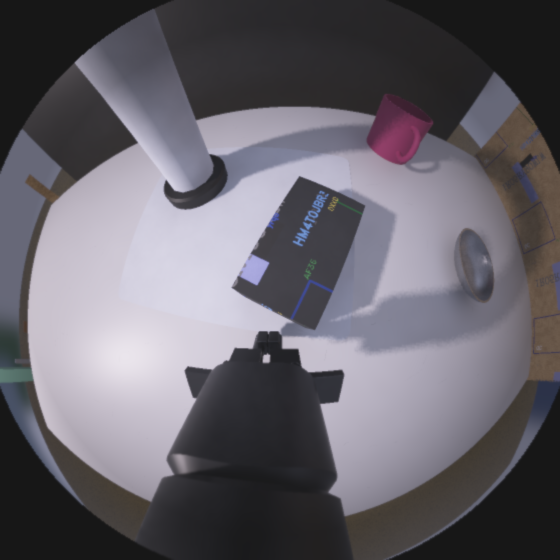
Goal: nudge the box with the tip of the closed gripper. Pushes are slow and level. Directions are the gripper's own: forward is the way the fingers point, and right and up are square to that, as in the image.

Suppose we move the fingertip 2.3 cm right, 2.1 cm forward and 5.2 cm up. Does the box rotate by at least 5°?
No

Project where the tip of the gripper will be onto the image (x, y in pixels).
(294, 275)

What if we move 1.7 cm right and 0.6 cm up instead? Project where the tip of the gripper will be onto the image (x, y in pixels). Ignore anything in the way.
(288, 331)
